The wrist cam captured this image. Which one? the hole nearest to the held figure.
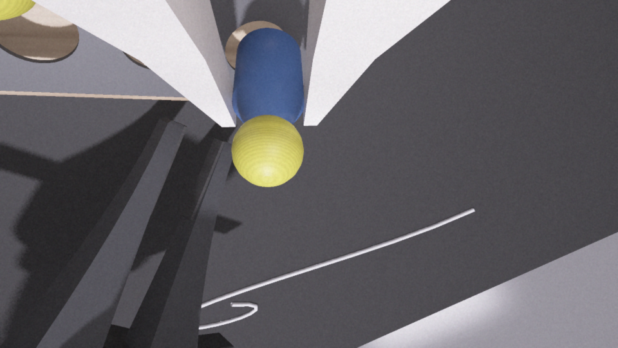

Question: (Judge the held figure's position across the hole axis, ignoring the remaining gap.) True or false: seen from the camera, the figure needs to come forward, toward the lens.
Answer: True

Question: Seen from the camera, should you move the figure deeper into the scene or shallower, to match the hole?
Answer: Shallower

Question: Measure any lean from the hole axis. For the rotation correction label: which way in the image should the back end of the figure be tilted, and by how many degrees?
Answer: Right, 13°

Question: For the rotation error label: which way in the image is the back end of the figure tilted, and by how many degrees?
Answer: Left, 13°

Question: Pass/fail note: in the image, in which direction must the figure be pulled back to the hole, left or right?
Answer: Left

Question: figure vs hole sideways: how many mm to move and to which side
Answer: 3 mm, left

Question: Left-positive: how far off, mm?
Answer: -3 mm

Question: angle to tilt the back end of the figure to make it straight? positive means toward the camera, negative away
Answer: -5°
